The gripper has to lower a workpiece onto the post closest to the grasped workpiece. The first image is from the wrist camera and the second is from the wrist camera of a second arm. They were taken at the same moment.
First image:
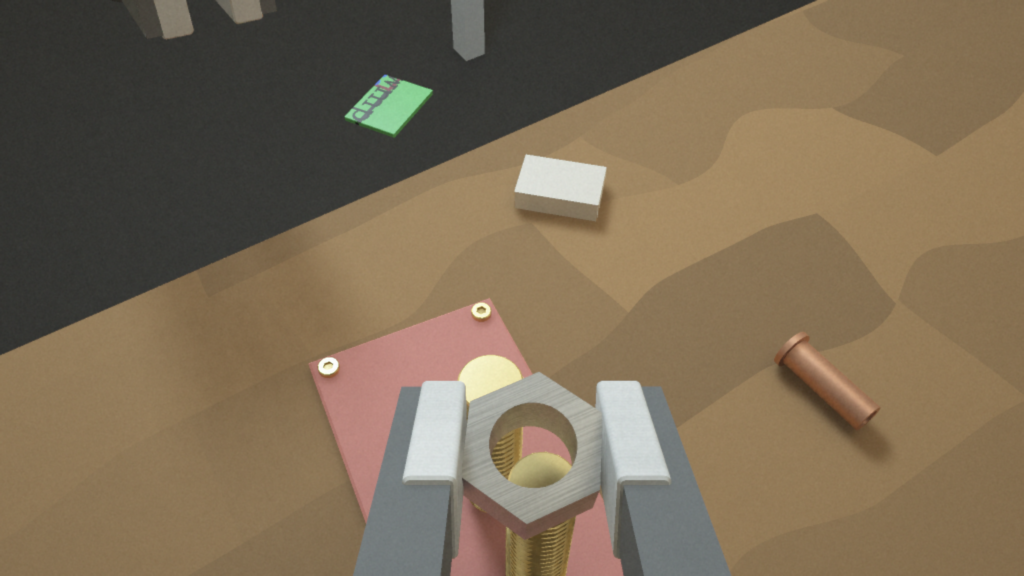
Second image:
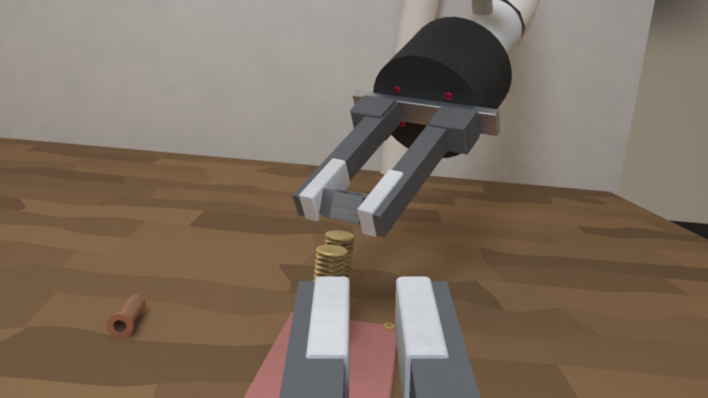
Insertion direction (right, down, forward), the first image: [0.00, 0.63, 0.78]
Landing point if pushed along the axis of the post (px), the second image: (344, 235)
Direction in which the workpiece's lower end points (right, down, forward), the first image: [-0.01, 0.50, 0.87]
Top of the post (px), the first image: (543, 484)
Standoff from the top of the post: 9 mm
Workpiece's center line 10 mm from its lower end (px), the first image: (532, 450)
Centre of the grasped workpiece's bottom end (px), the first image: (530, 465)
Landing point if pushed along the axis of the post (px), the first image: (529, 484)
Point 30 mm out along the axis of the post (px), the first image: (550, 413)
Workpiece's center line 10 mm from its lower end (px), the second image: (349, 200)

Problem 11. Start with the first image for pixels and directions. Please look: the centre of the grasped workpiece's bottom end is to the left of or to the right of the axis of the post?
Left

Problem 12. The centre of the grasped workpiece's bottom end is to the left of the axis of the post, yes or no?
Yes

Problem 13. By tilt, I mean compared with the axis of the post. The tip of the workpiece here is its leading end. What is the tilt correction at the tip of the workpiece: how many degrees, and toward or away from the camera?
9.0° toward the camera

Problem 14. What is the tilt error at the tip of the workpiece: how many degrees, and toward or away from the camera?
9.0° away from the camera
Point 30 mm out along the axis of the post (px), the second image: (345, 178)
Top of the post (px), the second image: (340, 234)
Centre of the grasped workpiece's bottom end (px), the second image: (346, 218)

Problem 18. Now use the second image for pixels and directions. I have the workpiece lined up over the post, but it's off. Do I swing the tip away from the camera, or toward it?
Away from the camera.

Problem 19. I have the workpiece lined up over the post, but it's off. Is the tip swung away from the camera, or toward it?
Toward the camera.
